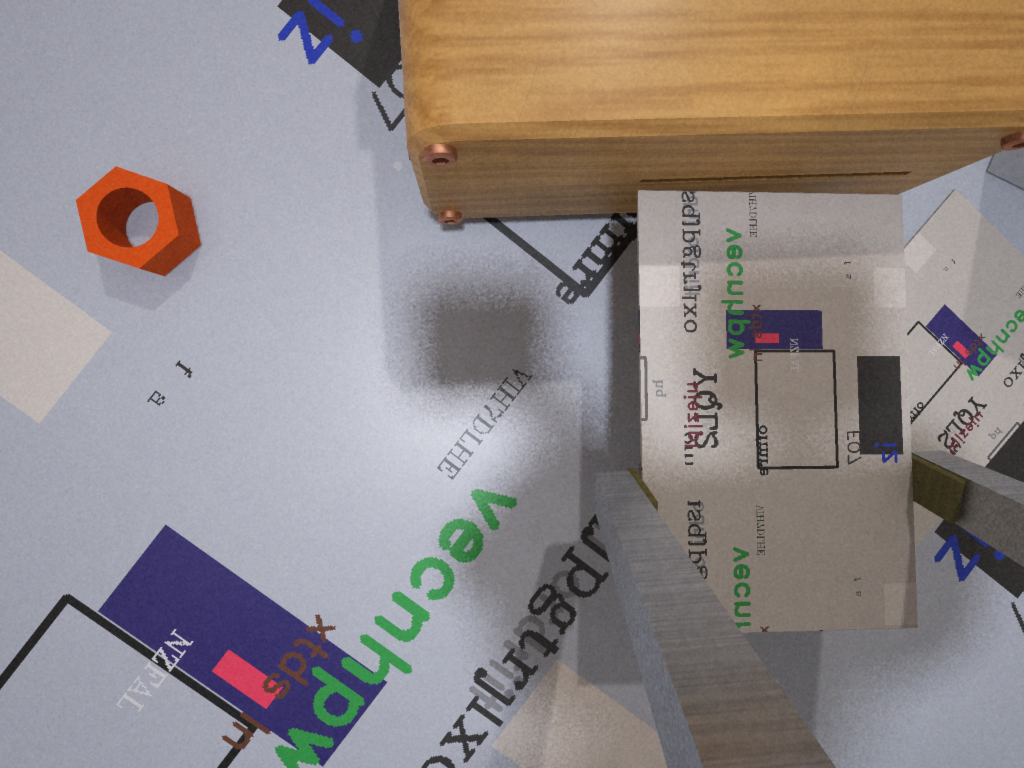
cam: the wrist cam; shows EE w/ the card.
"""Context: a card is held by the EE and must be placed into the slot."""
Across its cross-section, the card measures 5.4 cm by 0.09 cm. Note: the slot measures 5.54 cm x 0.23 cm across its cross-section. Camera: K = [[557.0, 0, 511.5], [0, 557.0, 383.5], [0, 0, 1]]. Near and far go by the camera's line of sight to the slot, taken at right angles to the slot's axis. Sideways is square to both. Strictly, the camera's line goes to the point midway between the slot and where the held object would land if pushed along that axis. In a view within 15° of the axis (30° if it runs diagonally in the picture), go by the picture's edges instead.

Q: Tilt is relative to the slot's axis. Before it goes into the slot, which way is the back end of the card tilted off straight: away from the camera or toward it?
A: The back end is tilted 5° toward the camera.
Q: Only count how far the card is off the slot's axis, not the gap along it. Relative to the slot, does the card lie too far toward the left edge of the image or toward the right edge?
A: It lies too far toward the left edge.
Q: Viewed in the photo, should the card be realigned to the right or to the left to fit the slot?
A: Right
